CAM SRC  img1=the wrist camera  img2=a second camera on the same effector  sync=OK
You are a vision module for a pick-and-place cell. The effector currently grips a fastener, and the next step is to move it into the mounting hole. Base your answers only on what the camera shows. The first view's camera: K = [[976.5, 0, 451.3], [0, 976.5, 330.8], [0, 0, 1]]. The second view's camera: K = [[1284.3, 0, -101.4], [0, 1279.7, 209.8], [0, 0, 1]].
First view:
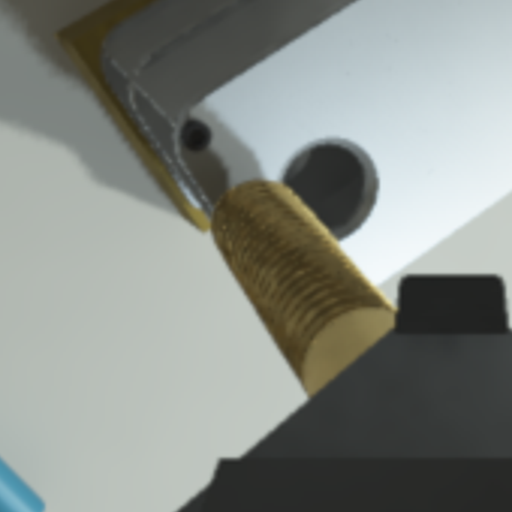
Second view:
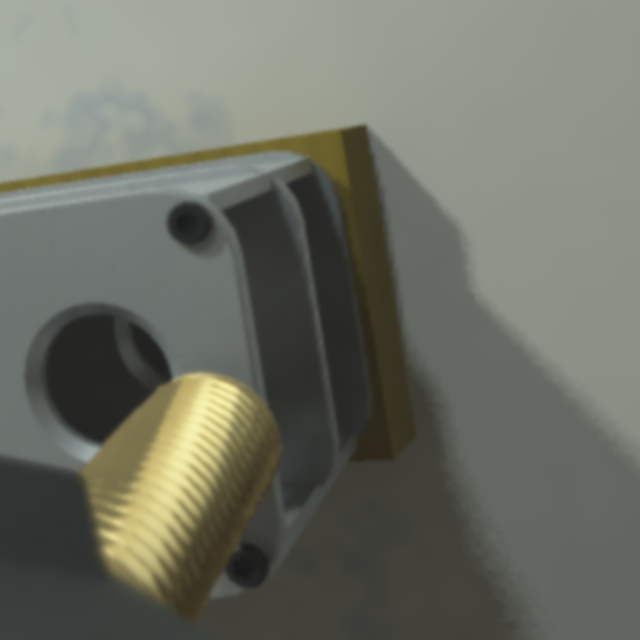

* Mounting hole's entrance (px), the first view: (327, 192)
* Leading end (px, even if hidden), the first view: (256, 222)
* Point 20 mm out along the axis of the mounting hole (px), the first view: (364, 223)
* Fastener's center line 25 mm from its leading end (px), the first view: (291, 269)
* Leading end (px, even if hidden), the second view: (210, 439)
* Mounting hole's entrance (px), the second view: (101, 384)
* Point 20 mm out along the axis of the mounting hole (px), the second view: (50, 418)
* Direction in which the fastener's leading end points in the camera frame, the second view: [0.43, -0.13, 0.89]
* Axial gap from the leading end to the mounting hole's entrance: 6.9 mm
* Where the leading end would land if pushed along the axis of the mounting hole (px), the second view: (223, 426)
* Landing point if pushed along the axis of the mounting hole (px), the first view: (245, 211)
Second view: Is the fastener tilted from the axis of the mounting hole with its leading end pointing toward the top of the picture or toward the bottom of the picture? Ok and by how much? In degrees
1.0 degrees up
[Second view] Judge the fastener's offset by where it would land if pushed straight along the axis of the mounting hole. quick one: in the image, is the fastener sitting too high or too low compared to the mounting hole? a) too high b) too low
b
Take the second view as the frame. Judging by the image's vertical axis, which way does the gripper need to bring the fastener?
Up
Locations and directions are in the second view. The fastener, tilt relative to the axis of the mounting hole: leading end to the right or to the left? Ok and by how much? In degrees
3.4 degrees left
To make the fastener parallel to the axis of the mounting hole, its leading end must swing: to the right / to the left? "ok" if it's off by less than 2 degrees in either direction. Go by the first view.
Left
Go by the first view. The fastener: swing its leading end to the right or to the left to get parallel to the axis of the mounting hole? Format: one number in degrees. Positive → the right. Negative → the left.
-3.5
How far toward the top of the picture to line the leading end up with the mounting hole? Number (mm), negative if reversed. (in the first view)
0.8
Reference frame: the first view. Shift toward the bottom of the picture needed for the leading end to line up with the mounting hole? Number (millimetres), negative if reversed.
-0.8
